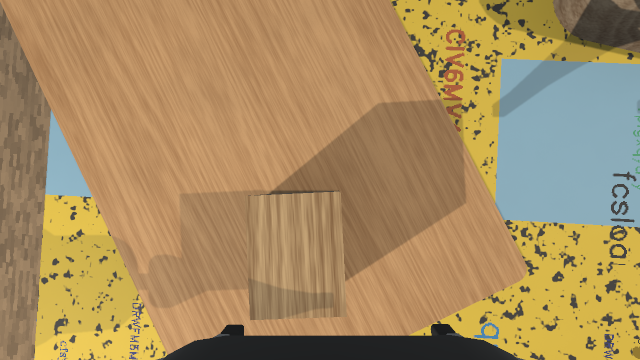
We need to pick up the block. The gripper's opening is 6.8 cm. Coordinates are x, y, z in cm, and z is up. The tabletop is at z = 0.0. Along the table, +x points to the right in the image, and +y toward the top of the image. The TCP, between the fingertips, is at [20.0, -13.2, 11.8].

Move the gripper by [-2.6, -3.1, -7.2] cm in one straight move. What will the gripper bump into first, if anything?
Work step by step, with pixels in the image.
Path of the gripper's tip: [336, 333] to [288, 340]
Height above the table: 11.8 cm to 4.6 cm
Nothing is in the way.
Answer: Nothing
